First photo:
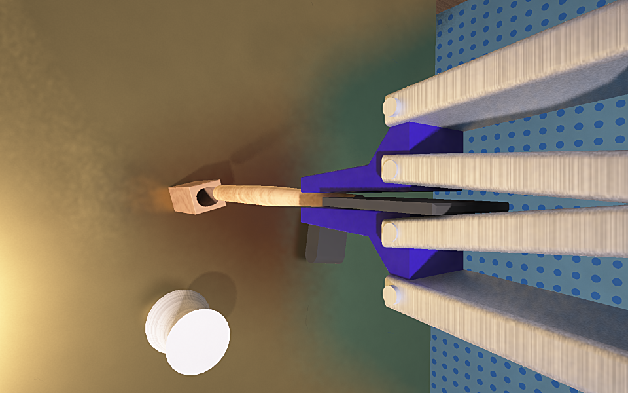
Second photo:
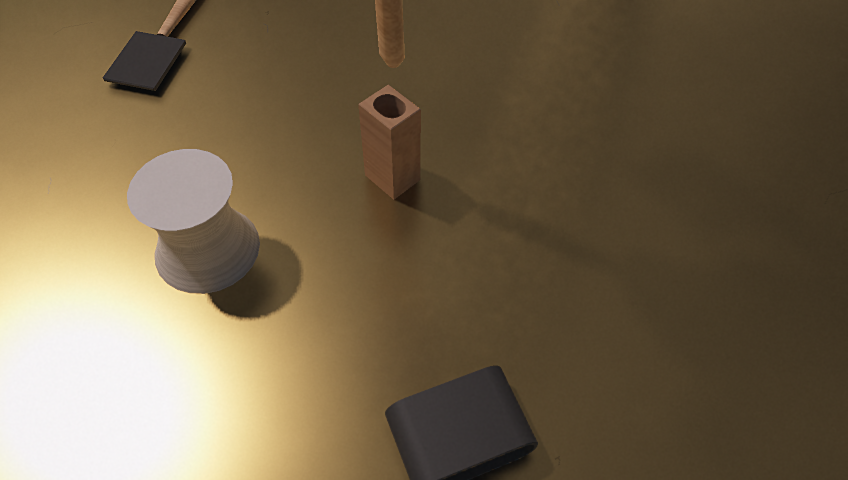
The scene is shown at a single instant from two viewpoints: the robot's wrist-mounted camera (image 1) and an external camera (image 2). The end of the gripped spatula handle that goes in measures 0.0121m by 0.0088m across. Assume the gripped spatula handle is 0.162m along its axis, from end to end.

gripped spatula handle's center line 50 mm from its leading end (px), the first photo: (258, 195)
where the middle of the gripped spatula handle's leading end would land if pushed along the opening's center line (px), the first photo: (207, 192)
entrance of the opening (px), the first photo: (208, 196)
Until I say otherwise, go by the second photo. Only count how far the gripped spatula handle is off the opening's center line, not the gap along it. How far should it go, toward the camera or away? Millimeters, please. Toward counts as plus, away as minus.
+1.8 mm
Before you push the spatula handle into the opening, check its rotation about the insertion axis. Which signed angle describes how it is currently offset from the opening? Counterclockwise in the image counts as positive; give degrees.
-15°
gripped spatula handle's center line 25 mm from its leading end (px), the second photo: (389, 11)
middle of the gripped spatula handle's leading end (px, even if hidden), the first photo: (220, 192)
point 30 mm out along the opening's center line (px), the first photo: (226, 197)
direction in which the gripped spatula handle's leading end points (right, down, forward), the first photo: [-0.57, -0.03, 0.82]
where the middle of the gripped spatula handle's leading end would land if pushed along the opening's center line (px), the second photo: (393, 102)
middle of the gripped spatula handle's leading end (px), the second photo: (392, 62)
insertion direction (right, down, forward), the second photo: [-0.01, 0.56, 0.83]
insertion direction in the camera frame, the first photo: [-0.58, -0.01, 0.82]
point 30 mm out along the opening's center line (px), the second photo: (387, 52)
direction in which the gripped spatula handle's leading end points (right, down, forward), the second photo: [0.01, 0.56, 0.83]
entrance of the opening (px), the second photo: (389, 106)
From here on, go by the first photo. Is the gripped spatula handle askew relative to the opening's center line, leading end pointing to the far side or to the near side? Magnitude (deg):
far side, 1°
